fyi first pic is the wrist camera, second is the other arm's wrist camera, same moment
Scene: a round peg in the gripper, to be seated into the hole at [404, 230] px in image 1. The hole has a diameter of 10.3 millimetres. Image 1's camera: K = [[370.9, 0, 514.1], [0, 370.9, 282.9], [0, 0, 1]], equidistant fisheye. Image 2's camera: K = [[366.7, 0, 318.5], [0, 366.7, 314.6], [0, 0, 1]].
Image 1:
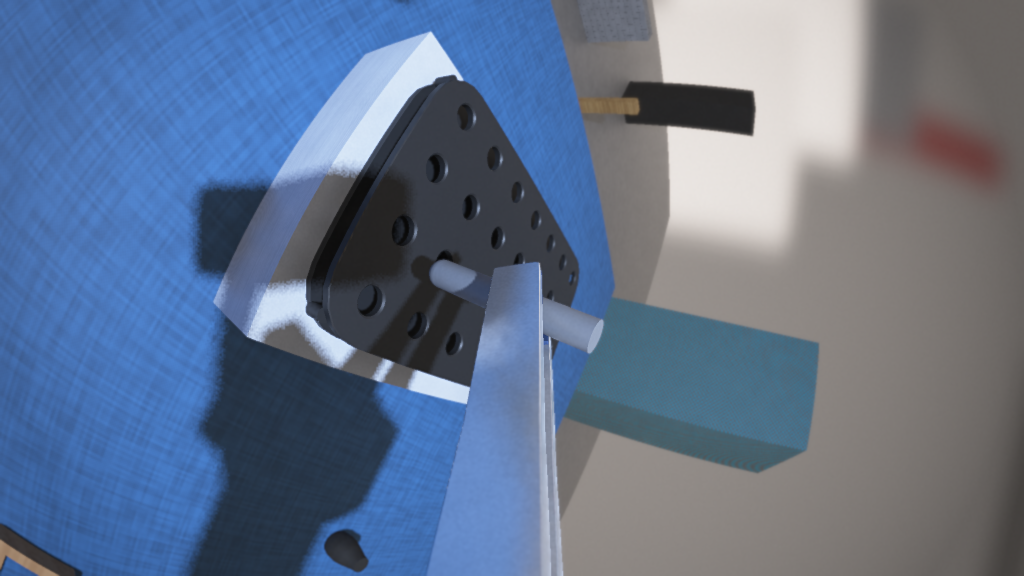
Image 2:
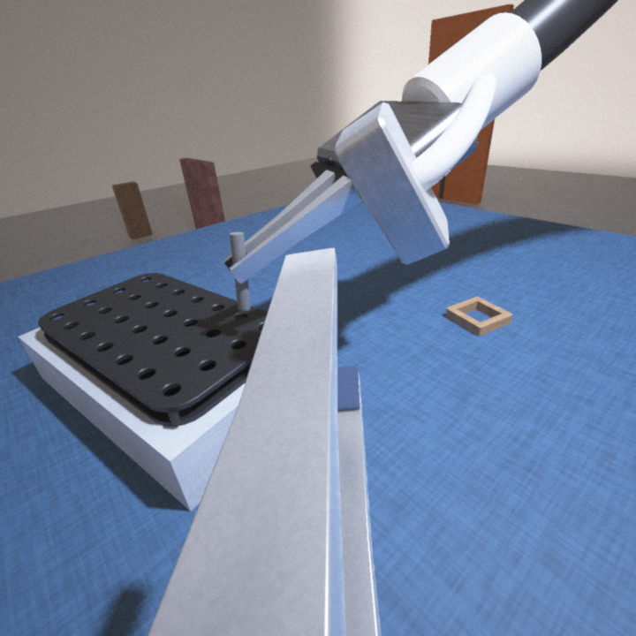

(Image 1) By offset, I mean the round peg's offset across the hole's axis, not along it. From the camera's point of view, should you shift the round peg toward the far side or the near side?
The far side
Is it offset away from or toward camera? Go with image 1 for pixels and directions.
Toward
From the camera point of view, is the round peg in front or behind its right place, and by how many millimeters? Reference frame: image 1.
In front, 3.0 mm
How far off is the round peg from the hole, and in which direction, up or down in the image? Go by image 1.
10.2 mm down
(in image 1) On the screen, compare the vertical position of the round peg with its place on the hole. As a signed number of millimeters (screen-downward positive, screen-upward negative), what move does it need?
-10.2 mm
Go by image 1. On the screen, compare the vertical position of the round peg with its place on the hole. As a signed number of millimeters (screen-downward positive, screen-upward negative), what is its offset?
+10.2 mm
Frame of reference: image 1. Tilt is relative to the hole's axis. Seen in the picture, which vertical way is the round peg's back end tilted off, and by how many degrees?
Down, 7°
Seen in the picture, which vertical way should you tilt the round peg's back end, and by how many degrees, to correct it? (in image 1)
Up, 7°
